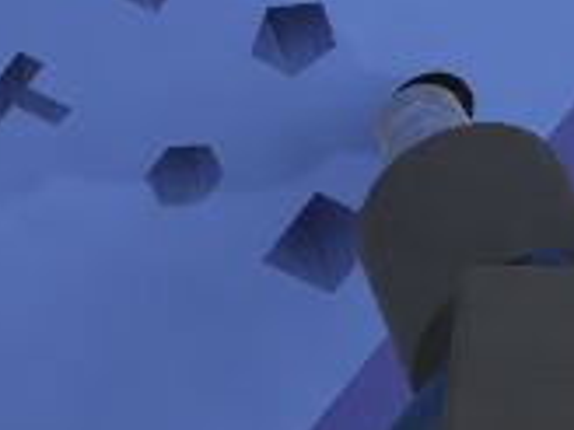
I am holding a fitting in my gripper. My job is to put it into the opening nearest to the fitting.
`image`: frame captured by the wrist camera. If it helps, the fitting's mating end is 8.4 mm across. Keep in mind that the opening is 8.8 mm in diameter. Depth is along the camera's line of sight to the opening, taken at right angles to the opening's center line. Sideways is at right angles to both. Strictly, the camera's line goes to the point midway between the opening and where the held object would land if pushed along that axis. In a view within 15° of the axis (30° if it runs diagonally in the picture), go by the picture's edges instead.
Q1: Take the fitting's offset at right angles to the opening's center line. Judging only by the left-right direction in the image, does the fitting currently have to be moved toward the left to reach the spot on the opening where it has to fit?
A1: No
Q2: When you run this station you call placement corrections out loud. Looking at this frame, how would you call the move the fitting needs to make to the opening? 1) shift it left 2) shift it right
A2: 2
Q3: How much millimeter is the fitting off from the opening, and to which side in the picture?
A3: 1 mm to the left
